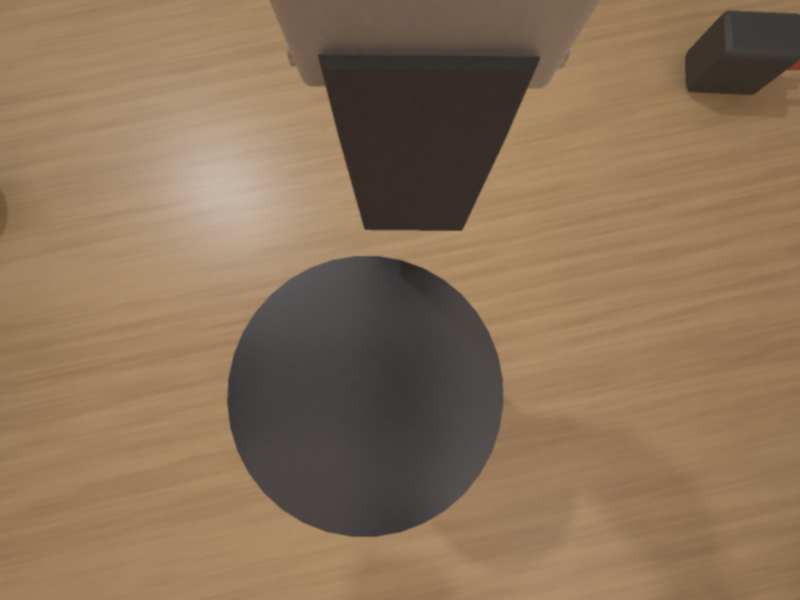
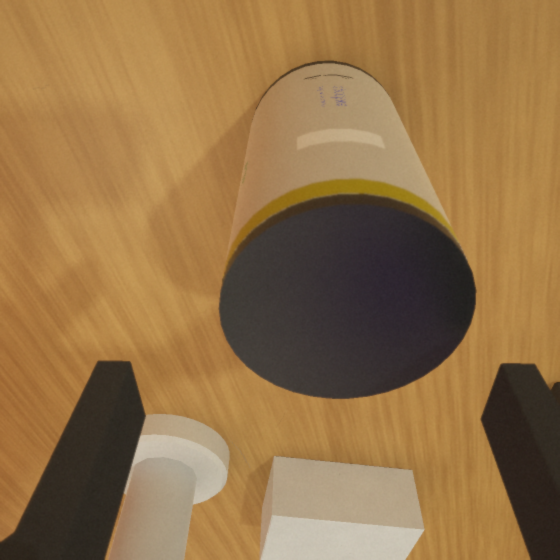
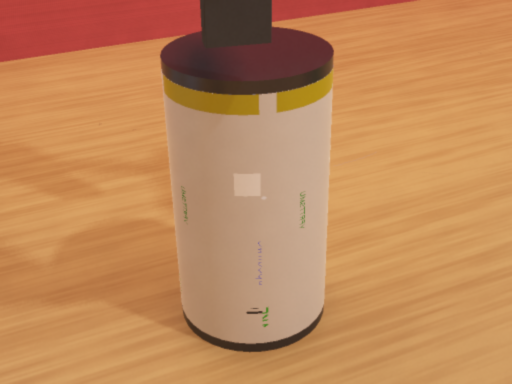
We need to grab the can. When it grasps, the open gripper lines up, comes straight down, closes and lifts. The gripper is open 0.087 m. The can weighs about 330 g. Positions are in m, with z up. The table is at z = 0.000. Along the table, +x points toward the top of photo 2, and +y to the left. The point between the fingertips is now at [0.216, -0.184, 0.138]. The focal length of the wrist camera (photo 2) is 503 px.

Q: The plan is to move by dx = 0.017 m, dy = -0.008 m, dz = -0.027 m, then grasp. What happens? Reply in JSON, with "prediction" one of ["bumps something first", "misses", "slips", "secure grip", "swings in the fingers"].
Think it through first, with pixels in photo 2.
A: Open fingertips: [182, 270] and [504, 270]
Their height above the table: 0.111 m
Way in: clear.
The fingers overlap it by 0.011 m from their tips.
Width at the pads: 0.065 m
Once gripped, the pads press on it head-on.
Weight: about 330 g
Center of mass: [331, 202], 0.007 m horizontally from the middle of where it's gripped
The pads can hold that.
Answer: {"prediction": "secure grip"}

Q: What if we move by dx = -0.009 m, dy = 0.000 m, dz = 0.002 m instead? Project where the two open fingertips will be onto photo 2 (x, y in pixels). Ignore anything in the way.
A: [142, 418] and [483, 421]

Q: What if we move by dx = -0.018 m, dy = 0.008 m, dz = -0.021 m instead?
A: [139, 376] and [425, 378]

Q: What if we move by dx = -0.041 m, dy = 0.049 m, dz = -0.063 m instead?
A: [74, 333] and [290, 334]

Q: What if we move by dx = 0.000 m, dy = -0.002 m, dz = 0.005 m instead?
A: [143, 407] and [505, 411]

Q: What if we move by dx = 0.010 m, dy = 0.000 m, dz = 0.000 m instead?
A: [131, 362] and [500, 364]
